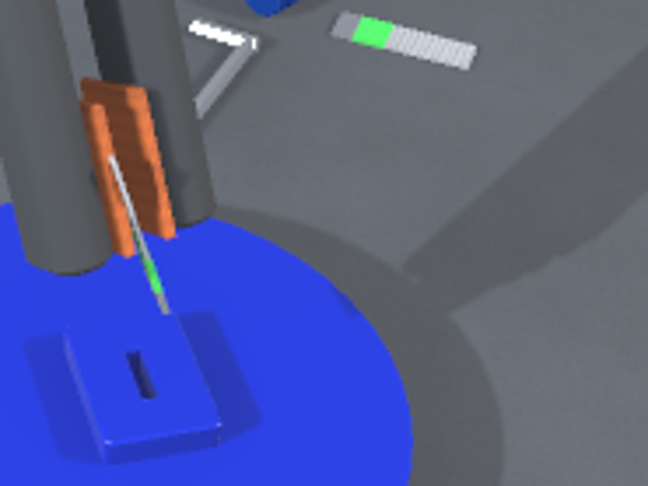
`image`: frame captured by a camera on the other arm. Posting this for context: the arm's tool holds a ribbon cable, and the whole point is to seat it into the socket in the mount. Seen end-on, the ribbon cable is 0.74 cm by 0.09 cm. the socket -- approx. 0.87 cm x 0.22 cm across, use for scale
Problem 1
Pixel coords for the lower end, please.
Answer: (158, 294)

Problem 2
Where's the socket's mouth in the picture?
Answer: (142, 372)

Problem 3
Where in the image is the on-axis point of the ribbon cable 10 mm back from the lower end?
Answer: (139, 240)

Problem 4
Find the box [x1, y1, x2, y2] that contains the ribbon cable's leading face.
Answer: [146, 273, 170, 315]

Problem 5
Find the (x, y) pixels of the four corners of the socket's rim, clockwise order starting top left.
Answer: (124, 350), (141, 348), (159, 395), (142, 398)

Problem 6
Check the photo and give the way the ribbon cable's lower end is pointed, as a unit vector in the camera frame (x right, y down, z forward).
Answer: [0.23, 0.71, 0.66]

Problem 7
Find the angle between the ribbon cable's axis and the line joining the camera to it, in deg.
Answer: 44°

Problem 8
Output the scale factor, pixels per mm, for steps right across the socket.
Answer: 7.7

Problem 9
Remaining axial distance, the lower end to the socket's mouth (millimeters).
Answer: 13.6 mm

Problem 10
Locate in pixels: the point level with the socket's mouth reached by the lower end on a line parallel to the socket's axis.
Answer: (151, 370)

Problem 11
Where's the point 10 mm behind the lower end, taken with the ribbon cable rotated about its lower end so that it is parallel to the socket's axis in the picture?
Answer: (163, 234)

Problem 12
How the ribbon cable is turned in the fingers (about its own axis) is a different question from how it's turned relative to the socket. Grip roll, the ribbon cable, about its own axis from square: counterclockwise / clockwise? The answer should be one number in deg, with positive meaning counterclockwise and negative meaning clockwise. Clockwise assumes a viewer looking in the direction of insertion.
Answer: -21

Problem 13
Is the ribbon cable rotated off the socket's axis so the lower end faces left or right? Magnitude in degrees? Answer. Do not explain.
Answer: Right, 17°

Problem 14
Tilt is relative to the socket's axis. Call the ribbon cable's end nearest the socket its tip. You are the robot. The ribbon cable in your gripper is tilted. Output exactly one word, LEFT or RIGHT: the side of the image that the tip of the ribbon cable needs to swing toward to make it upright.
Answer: LEFT

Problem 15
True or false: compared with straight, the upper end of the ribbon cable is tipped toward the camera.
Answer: True
